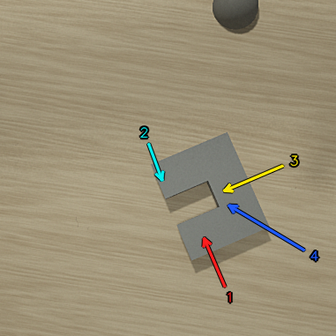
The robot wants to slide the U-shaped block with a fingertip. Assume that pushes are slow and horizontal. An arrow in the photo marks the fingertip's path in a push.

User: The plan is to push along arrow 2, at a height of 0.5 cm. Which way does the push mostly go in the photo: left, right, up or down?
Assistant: down

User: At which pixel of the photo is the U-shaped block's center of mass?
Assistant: (211, 194)

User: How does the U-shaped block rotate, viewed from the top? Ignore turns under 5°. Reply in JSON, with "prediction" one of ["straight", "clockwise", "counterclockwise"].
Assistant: {"prediction": "counterclockwise"}
